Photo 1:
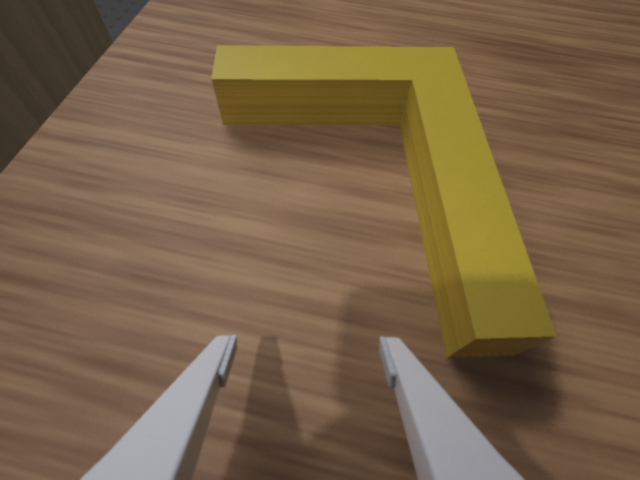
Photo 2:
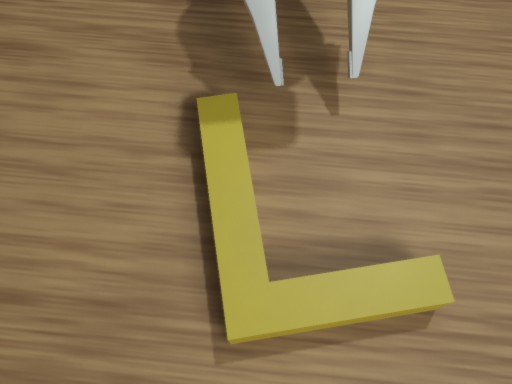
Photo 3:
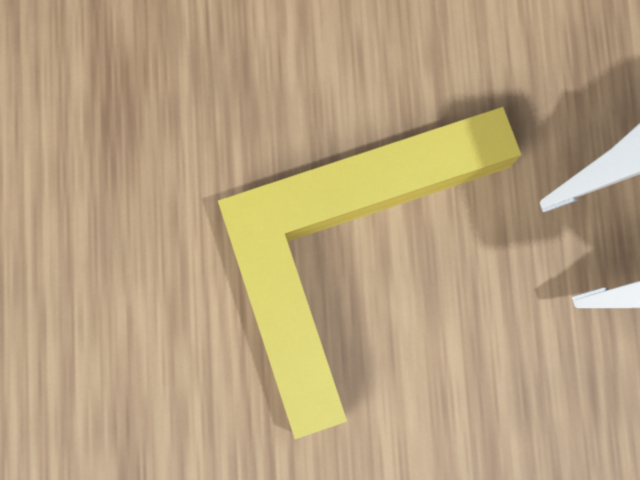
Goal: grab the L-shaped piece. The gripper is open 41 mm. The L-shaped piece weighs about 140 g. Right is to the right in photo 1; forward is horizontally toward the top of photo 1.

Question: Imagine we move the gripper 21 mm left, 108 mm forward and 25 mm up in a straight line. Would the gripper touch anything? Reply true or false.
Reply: false
